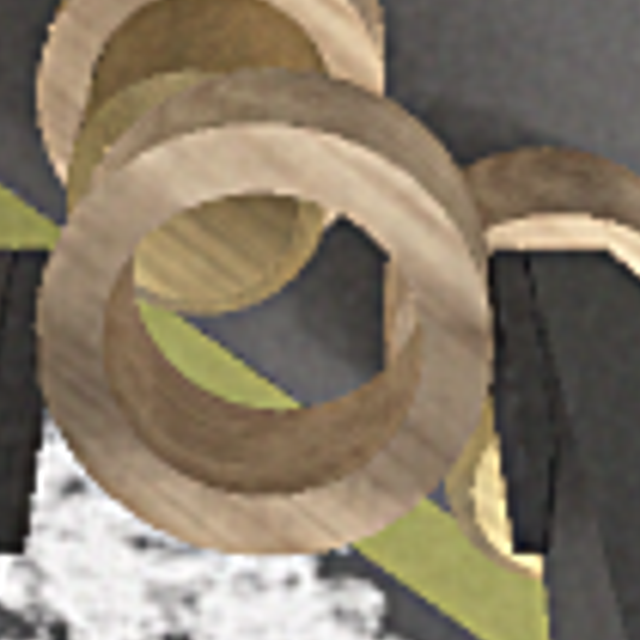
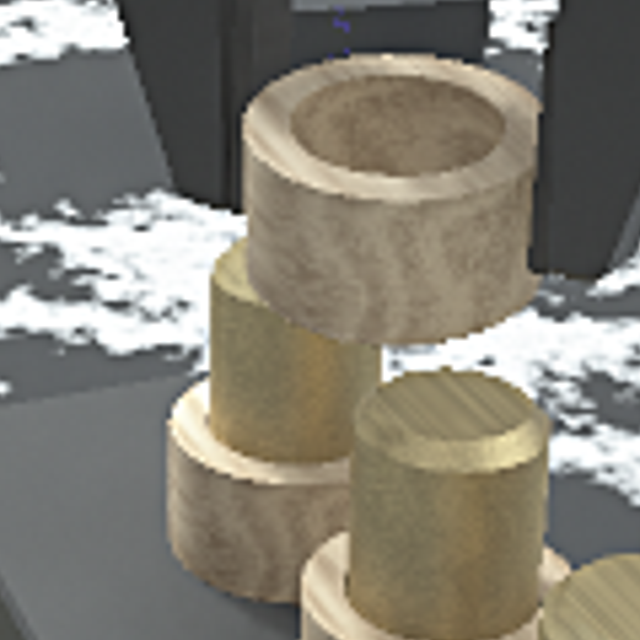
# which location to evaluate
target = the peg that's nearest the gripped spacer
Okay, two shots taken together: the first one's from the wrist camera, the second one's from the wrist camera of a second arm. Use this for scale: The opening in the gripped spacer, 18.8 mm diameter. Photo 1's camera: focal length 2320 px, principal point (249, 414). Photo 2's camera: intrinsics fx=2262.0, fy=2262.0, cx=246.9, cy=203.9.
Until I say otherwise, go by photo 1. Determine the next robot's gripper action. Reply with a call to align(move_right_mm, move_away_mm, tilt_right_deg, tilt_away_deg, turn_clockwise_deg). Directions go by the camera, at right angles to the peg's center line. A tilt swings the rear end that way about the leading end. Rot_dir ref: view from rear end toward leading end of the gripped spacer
align(-6.1, 1.6, 3, 7, 0)
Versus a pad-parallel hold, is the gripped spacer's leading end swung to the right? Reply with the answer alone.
Yes
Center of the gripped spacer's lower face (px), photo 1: (278, 272)
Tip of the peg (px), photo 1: (194, 207)
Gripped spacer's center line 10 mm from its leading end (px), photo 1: (267, 323)
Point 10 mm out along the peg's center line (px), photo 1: (184, 267)
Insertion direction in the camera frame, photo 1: [0.04, -0.47, 0.88]
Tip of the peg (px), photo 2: (453, 402)
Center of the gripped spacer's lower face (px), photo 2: (393, 266)
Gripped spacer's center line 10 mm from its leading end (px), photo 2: (395, 169)
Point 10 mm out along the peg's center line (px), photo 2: (458, 304)
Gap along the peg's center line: 13 mm
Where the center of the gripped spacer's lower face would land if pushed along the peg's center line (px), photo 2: (387, 390)
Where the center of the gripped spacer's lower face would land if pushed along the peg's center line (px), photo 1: (284, 196)
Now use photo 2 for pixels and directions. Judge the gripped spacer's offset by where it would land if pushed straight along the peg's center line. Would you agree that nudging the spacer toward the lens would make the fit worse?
No
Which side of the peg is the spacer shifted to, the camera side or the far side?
The far side, 2 mm.
